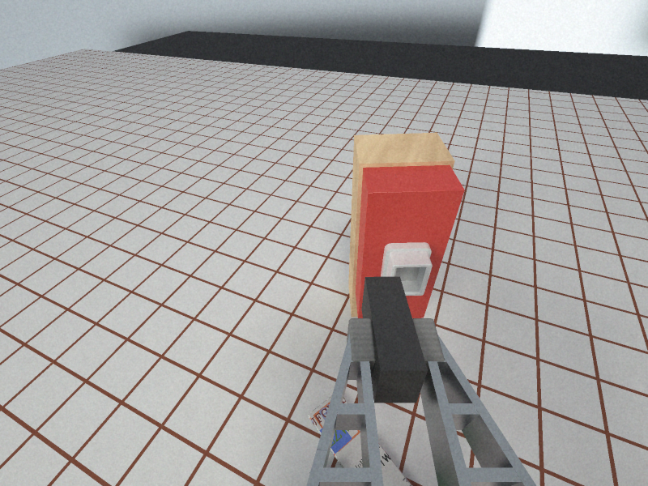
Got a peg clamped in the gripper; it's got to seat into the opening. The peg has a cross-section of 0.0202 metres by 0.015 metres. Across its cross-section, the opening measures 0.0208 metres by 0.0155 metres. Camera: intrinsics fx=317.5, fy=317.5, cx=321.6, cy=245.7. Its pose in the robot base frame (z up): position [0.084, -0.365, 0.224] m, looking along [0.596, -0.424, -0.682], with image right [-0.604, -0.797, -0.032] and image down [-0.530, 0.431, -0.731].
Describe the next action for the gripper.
Swing the peg's back end 6.0° to the far side, pivoting on its tip. Move the peg 14.9 mm right and 25.5 mm to the far side. Then guide it straight in.
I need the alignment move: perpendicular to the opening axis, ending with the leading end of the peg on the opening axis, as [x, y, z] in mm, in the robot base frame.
[-12.7, -16.7, -20.8]
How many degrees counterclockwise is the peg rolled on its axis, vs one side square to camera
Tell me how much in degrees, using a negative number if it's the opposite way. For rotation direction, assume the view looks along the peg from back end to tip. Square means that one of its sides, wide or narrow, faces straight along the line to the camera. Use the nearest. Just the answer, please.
-14.4
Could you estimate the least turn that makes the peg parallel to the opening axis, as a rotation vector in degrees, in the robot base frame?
[-4, -5, 0]
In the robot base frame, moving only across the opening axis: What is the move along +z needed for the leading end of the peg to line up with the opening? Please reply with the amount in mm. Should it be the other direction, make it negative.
-20.8
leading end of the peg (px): (380, 293)
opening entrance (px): (409, 281)
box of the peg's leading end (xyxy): [361, 276, 400, 309]
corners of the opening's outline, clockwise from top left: (397, 268), (427, 268), (419, 293), (392, 293)
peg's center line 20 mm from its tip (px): (387, 329)
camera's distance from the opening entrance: 18.1 cm
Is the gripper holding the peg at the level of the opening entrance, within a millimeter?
no
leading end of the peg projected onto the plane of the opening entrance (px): (373, 255)
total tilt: 6.2°
